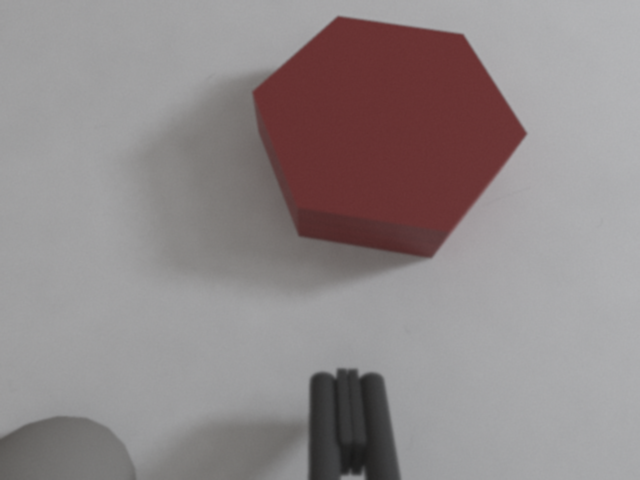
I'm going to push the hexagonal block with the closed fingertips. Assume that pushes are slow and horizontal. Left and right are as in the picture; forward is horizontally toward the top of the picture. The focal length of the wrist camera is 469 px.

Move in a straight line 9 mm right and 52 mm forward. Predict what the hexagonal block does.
It slides along with almost no turn.

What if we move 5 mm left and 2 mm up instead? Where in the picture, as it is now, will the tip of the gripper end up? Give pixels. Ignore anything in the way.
[323, 383]

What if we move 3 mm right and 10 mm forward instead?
[356, 343]
